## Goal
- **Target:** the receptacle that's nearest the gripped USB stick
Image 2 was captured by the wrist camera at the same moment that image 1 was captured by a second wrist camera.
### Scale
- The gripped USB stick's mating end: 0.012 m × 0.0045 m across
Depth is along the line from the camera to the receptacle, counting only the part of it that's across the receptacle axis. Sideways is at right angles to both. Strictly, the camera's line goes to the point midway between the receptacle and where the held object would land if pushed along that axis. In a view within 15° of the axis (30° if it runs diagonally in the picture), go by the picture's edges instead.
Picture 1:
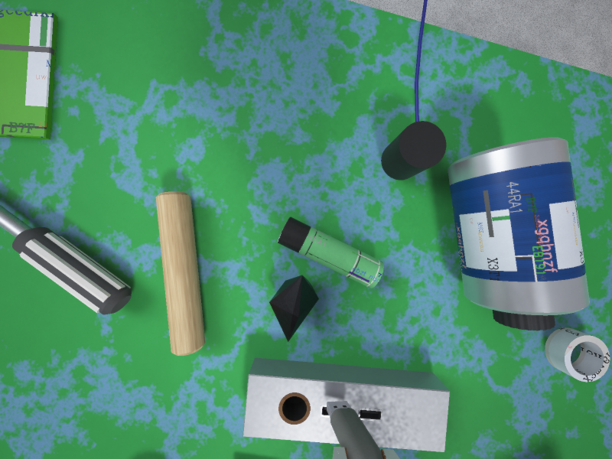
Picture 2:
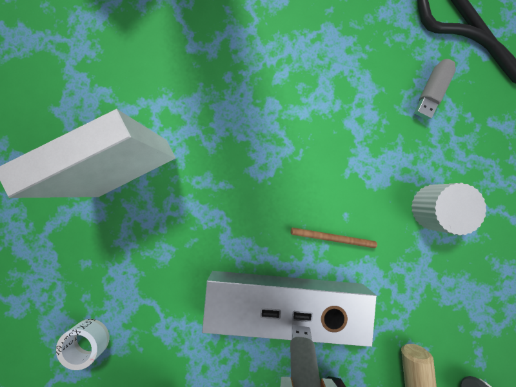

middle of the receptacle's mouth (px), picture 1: (332, 411)
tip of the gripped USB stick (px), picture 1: (336, 405)
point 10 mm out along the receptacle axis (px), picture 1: (334, 425)
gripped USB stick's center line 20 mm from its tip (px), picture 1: (349, 428)
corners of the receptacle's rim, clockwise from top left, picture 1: (322, 406), (343, 408), (342, 416), (321, 415)
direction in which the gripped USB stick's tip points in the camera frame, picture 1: [-0.17, 0.16, 0.97]
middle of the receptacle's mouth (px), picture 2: (302, 316)
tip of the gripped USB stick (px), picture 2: (300, 328)
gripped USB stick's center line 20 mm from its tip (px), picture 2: (303, 356)
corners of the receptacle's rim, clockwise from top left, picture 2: (293, 312), (311, 313), (311, 320), (293, 319)
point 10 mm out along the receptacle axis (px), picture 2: (306, 325)
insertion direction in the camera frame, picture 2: [-0.02, 0.01, 1.00]
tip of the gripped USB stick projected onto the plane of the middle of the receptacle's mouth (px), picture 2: (299, 325)
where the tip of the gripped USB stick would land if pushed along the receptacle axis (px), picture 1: (335, 401)
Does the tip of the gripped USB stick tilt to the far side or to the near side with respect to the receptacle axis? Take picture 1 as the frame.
far side
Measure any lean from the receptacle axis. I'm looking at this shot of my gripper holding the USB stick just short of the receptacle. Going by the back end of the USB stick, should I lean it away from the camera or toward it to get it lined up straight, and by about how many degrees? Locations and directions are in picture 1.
Away from the camera, 7°
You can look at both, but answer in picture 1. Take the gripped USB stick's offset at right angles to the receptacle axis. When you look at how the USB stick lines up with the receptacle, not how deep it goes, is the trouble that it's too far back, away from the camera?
No
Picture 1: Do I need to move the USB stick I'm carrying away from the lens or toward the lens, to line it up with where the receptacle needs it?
I need to move it away from the lens.
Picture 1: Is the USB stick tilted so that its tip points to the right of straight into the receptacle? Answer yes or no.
no
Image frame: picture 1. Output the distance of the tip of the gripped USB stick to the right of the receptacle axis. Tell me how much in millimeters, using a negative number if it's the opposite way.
3.1
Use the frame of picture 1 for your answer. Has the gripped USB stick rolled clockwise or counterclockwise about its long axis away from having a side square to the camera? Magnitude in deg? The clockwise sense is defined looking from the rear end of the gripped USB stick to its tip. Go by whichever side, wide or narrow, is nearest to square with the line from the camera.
32° clockwise
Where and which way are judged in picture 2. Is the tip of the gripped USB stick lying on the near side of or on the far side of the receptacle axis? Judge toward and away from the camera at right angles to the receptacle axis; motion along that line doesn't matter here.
far side
